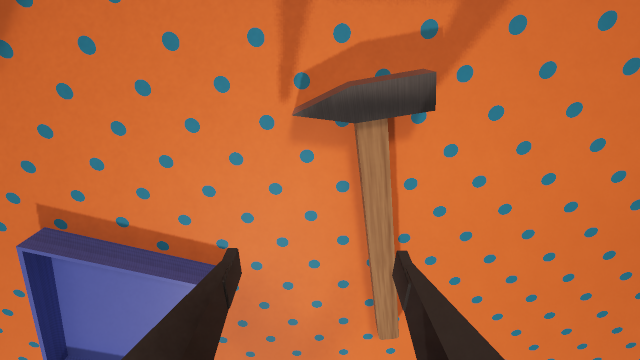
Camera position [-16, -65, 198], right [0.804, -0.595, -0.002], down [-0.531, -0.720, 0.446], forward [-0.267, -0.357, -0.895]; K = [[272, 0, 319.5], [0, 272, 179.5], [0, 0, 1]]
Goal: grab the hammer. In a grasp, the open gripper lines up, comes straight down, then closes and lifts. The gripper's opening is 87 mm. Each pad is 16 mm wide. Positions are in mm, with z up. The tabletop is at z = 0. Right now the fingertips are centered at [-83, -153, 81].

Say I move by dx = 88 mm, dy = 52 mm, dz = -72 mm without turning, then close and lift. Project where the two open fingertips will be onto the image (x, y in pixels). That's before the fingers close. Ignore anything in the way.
[311, 71] and [445, 73]

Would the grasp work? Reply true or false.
false

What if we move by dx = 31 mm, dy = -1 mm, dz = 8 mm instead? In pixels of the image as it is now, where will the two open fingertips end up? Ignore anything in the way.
[281, 246] and [451, 249]

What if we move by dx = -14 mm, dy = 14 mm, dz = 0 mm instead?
[205, 256] and [360, 259]

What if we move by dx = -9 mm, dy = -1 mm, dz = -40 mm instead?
[247, 227] and [370, 229]

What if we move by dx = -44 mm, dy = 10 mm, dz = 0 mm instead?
[175, 284] and [321, 286]
